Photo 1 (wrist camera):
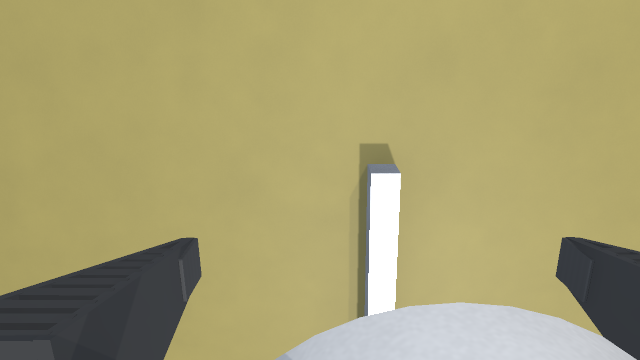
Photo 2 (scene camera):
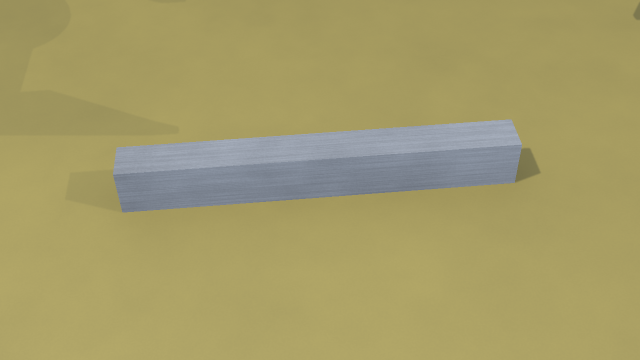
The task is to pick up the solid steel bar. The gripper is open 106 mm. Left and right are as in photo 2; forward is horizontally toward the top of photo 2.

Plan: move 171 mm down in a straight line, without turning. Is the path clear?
No
